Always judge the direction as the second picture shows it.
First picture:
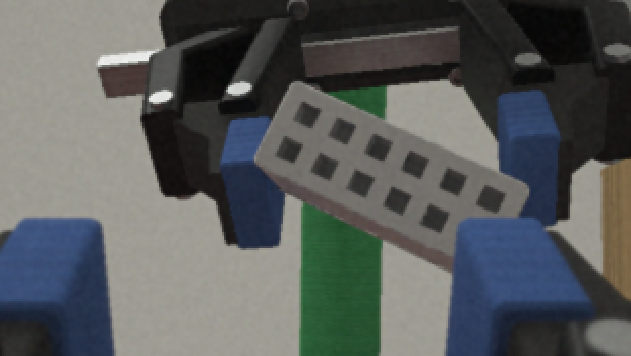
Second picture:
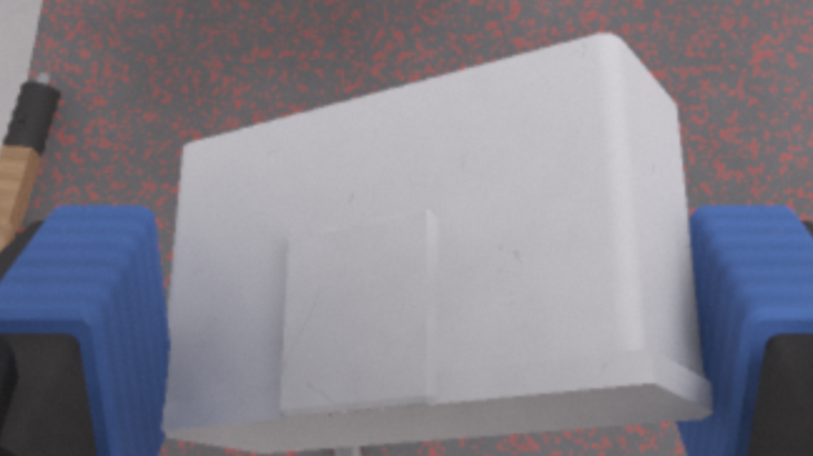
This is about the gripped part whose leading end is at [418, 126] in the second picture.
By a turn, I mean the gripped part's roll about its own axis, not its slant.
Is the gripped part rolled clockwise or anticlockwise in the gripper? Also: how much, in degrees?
30.4° anticlockwise
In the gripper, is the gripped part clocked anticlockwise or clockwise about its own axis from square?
anticlockwise
